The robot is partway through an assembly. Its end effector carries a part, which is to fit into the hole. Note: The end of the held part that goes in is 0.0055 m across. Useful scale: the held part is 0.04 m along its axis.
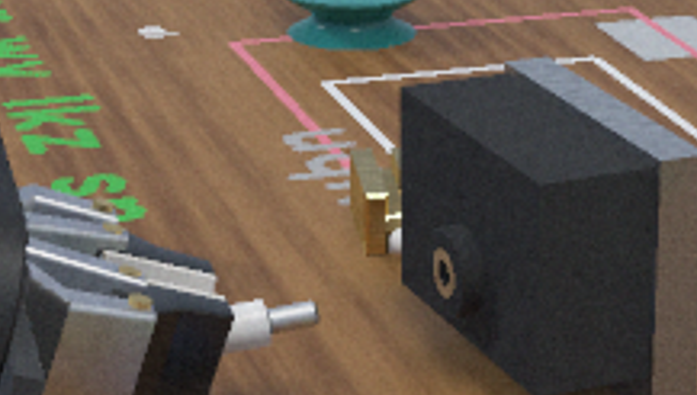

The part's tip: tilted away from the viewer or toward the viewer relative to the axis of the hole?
Toward
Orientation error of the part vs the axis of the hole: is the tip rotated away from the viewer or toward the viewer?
Toward
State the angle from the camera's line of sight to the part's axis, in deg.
82
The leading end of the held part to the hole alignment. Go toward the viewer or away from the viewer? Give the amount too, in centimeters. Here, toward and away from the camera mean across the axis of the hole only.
0.17 cm toward
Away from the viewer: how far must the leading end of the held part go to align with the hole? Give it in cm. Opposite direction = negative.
-0.17
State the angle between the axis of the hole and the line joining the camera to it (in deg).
67
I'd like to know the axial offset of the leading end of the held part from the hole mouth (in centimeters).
2.92
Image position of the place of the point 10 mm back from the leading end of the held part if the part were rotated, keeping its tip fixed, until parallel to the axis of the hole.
[272, 320]
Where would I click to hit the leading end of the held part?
[317, 312]
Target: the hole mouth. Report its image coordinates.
[443, 273]
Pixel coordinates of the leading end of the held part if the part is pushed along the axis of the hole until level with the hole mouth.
[443, 291]
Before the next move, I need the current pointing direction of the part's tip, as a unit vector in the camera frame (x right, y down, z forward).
[0.94, -0.19, 0.27]
